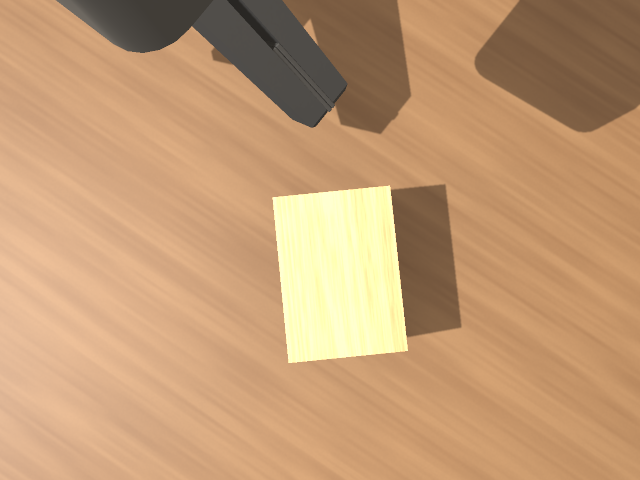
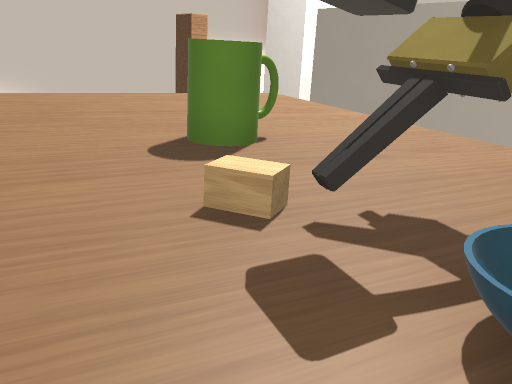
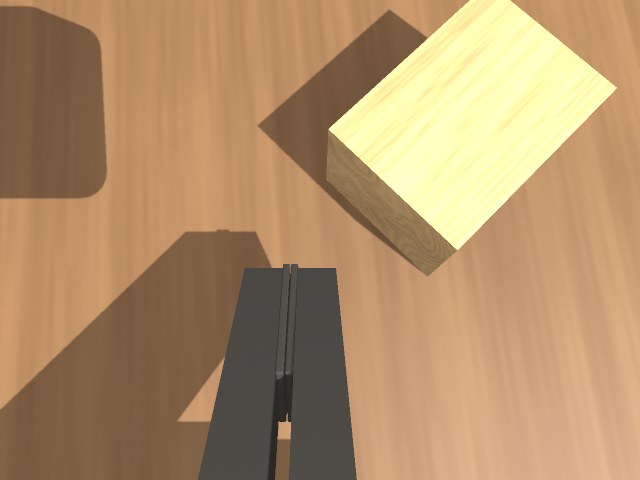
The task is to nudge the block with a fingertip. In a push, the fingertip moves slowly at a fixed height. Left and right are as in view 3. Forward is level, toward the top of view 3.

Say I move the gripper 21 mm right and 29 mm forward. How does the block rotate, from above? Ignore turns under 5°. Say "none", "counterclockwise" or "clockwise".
clockwise

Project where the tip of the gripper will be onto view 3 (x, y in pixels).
(399, 144)

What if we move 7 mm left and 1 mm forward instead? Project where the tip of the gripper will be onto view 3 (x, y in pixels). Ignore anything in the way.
(253, 283)

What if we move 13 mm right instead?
(358, 287)

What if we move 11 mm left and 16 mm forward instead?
(238, 205)
